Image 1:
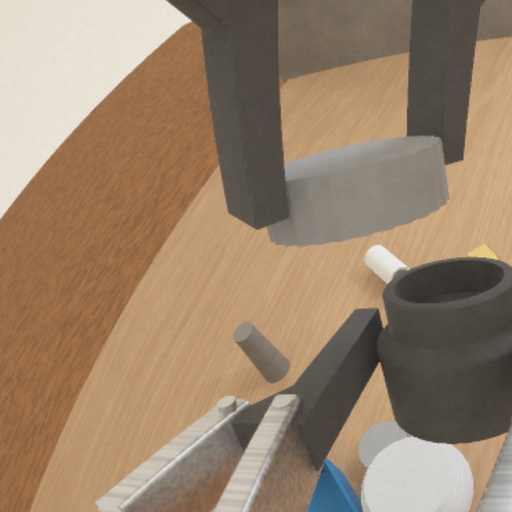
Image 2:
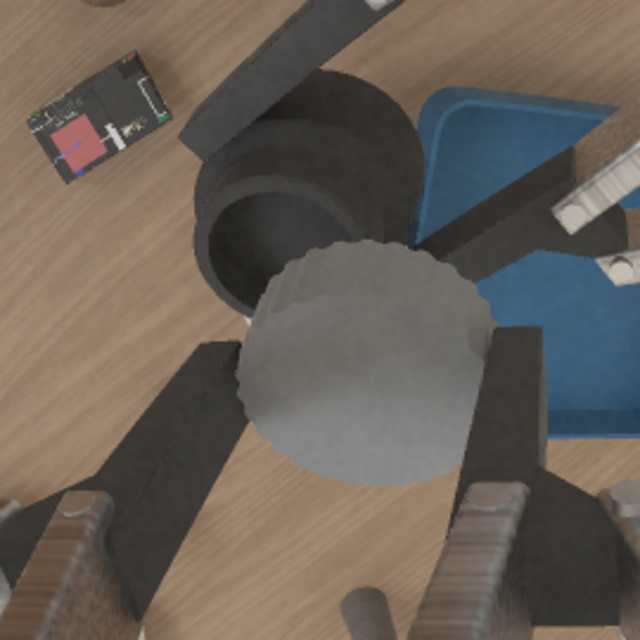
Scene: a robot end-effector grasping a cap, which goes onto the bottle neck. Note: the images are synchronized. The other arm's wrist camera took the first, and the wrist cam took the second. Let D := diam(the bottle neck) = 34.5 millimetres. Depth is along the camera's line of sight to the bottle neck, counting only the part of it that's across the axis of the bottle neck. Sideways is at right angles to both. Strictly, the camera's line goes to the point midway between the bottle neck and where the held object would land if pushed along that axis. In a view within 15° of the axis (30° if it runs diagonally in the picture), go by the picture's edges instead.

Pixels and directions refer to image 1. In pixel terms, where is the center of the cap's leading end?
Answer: [358, 213]

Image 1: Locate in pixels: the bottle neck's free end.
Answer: [448, 279]

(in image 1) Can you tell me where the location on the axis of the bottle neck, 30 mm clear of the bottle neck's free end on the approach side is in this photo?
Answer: [432, 162]

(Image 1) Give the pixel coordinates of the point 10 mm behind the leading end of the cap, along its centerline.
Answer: [350, 169]

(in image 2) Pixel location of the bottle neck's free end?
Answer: [281, 258]

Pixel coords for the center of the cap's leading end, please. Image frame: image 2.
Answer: [377, 342]

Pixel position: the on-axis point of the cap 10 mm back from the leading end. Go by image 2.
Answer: [367, 385]

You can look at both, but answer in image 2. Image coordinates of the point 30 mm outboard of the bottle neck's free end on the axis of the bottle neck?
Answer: [238, 367]

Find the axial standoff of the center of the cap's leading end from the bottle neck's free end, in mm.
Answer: 23.8 mm

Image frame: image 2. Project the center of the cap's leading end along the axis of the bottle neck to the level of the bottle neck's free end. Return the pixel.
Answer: [399, 257]

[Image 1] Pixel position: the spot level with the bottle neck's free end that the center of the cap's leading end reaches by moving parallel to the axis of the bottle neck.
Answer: [378, 312]

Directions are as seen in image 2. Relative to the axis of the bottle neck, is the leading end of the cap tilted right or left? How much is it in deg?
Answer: left, 1°

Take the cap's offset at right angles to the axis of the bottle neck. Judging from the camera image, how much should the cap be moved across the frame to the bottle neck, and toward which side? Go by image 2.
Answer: 20.0 mm toward the left

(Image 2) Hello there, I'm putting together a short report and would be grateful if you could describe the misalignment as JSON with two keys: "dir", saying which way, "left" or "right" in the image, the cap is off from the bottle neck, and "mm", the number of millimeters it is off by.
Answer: {"dir": "right", "mm": 20.0}
